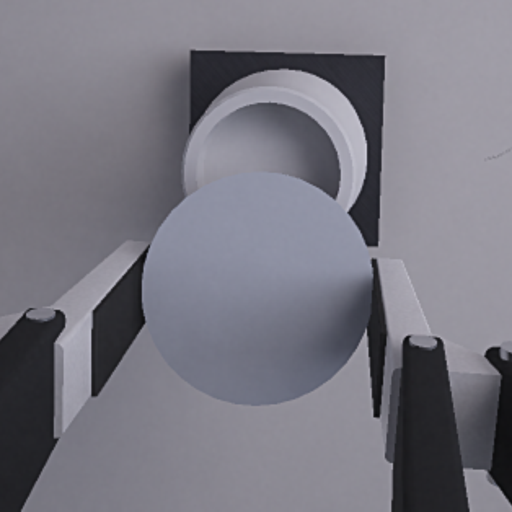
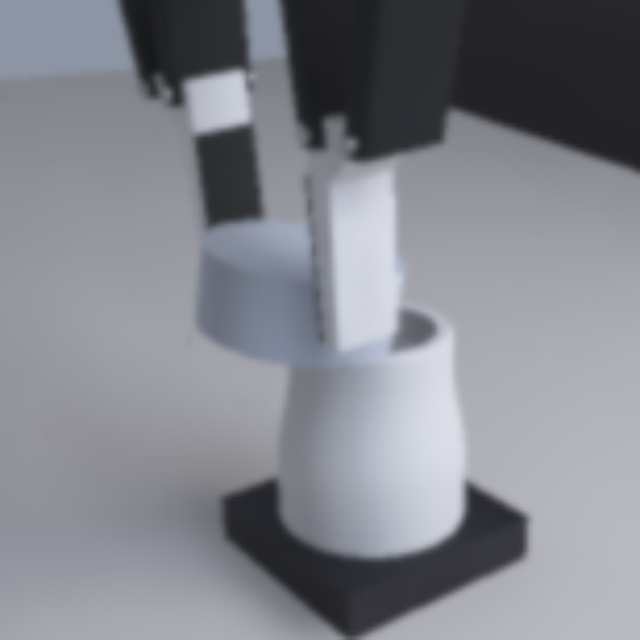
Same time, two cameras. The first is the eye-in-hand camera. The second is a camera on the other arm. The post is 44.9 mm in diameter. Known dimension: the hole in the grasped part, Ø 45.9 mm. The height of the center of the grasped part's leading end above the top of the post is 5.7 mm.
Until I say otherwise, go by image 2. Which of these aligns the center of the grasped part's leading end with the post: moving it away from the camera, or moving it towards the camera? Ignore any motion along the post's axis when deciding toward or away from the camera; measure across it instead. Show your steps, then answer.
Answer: Leading end at (293, 328), post at (369, 328)
Gap along the axis ≈ 5.7 mm
Pushed straight on, it lands at (294, 349)
Its miss has a component of 18.9 px towards the camera
Scale that way ≈ 1.42 px/mm
Offset = 18.9 / 1.42 = 13.3 mm
So: Away
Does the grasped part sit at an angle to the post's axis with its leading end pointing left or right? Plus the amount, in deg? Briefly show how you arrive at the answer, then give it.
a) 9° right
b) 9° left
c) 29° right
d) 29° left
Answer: Leading end at (293, 328)
20 mm back along its center line: (303, 254)
If it were straight, that would be at (290, 254)
The difference has a component of 13.2 px right
At about 4.03 px/mm, that's 13.2 / 4.03 = 3.3 mm
Its tail end leans asin(3.3 / 20) = 9° that way, so its leading end points left
So: b
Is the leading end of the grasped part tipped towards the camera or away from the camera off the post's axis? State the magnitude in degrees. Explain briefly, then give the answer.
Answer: If it were straight, the grasped part would be seen about 68° from end-on
It's seen about 70° from end-on
Its tail end leans 70 - 68 = 2° away from the camera, so its leading end points towards the camera
So: Towards, 2°
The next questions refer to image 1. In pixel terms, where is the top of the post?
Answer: (268, 174)
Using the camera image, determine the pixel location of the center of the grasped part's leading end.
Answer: (261, 273)
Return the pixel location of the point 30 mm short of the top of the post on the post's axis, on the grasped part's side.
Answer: (254, 195)
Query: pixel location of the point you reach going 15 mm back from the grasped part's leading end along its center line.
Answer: (259, 283)
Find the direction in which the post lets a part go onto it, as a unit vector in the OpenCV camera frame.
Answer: [0.02, -0.09, 1.00]
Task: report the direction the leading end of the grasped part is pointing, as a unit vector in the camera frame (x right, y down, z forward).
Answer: [-0.06, 0.05, 1.00]
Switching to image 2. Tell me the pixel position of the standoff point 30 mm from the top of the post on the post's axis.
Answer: (368, 220)
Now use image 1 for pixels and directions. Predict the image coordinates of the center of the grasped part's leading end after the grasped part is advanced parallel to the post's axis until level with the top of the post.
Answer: (263, 267)
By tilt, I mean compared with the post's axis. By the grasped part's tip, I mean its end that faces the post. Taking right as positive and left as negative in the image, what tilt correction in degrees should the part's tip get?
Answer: 5°
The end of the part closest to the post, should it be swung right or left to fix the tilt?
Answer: It should be swung right.
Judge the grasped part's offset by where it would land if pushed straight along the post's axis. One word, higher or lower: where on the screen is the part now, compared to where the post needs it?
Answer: lower
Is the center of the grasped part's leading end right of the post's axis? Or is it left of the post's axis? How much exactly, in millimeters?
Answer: Left, 1.3 mm
